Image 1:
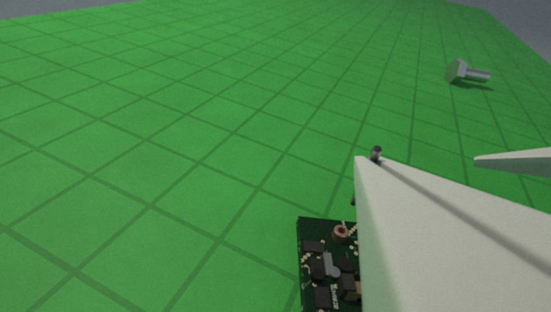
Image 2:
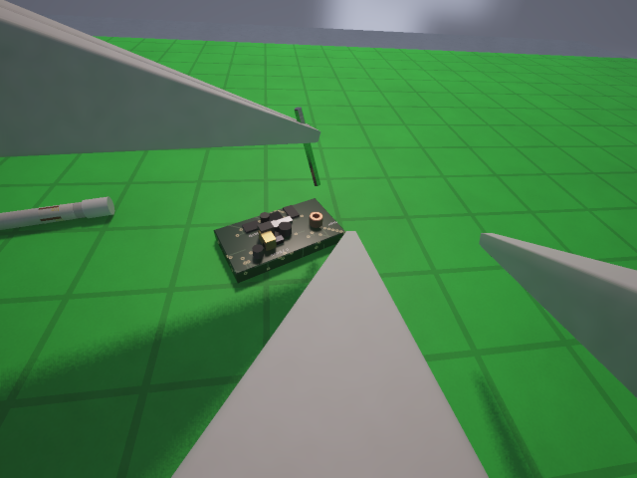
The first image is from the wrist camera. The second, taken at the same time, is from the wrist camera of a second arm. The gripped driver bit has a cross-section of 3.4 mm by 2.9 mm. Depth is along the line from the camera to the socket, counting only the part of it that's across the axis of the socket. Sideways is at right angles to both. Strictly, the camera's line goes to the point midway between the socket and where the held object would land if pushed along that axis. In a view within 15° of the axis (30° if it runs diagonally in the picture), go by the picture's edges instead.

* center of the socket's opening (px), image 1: (341, 230)
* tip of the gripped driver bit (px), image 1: (353, 203)
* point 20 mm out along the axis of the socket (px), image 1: (355, 201)
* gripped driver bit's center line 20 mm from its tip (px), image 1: (365, 176)
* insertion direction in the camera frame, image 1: [-0.15, 0.78, 0.61]
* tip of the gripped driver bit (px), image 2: (317, 184)
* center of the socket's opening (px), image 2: (316, 215)
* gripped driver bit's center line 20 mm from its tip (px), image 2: (307, 146)
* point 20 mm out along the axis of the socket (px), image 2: (318, 183)
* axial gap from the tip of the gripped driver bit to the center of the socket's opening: 19.0 mm
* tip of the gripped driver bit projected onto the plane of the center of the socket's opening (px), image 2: (315, 215)
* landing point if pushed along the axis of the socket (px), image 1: (340, 230)

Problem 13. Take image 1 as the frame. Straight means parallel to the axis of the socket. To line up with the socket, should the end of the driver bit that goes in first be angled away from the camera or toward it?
toward

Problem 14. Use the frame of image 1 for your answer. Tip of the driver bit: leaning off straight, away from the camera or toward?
Away

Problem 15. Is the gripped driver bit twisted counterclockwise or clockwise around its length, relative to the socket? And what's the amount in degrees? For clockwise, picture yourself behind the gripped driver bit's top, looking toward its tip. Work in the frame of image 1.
Can't tell exactly from this view: somewhere between 15° clockwise and 21° counterclockwise. I'd look again from closer, or from another side.
